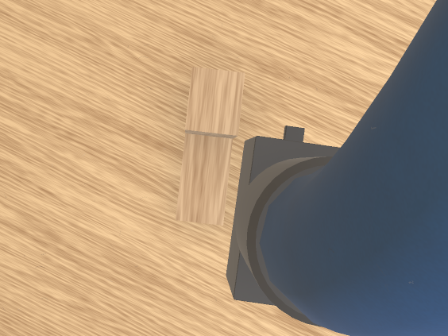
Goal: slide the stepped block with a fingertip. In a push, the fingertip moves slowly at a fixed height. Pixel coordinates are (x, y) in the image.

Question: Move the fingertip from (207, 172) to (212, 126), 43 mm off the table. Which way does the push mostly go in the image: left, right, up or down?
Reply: up

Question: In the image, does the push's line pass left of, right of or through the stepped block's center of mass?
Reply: Through it

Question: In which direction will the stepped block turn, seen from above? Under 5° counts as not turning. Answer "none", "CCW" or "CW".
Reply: none
